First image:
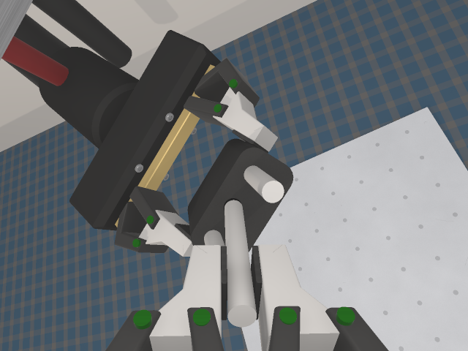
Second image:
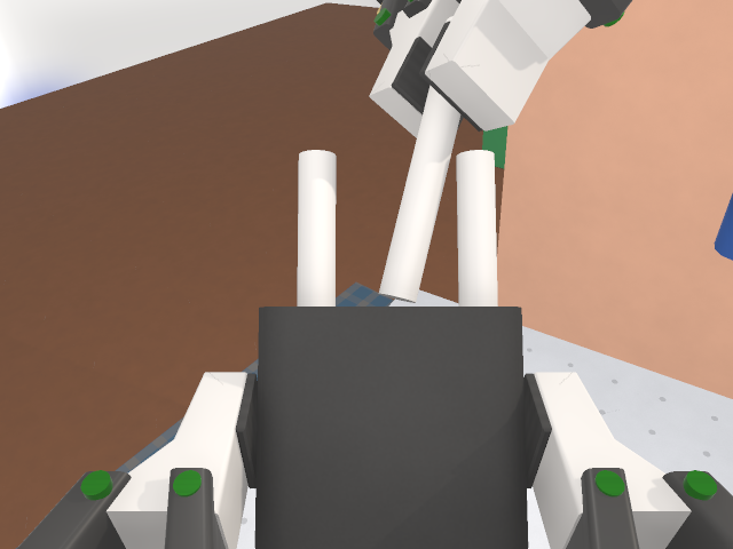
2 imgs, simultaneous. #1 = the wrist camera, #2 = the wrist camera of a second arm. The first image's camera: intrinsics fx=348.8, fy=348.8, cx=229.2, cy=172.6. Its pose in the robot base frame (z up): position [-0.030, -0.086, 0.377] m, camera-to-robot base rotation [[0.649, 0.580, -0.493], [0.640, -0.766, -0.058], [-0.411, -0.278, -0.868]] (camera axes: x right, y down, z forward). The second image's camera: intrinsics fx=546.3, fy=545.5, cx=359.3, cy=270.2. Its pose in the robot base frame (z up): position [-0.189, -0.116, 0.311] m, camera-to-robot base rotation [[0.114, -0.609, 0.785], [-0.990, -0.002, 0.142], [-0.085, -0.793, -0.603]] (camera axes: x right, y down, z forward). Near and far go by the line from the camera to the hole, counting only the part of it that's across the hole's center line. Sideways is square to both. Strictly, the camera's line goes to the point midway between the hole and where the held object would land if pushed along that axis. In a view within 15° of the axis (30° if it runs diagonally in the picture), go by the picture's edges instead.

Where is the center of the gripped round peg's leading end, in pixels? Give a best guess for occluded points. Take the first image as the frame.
(233, 208)

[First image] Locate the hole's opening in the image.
(232, 207)

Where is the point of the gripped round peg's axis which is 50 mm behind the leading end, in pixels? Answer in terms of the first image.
(239, 281)

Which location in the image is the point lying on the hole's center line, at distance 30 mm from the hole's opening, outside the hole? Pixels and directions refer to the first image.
(245, 228)

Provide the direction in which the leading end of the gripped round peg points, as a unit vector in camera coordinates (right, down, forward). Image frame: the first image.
[-0.03, -0.38, 0.92]

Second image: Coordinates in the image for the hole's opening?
(397, 307)

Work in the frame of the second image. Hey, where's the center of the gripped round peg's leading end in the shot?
(397, 298)

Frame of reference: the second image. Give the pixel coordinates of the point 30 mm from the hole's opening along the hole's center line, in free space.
(396, 173)

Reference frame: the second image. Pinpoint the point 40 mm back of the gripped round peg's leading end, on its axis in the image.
(438, 126)

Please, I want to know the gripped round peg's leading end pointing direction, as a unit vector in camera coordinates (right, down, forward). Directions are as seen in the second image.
[-0.24, 0.96, -0.10]

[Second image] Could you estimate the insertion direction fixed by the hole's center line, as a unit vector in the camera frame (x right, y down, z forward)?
[0.00, 1.00, -0.09]

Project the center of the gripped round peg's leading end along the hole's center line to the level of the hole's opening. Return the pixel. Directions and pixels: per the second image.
(397, 307)

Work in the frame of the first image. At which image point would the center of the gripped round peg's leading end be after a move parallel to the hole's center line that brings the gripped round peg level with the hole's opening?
(232, 207)

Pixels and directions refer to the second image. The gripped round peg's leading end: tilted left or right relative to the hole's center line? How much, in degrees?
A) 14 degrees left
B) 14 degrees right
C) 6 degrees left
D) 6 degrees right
A

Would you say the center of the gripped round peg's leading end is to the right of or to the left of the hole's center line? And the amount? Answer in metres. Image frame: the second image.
0.0000 m

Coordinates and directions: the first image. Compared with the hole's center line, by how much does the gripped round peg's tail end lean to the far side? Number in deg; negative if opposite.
7
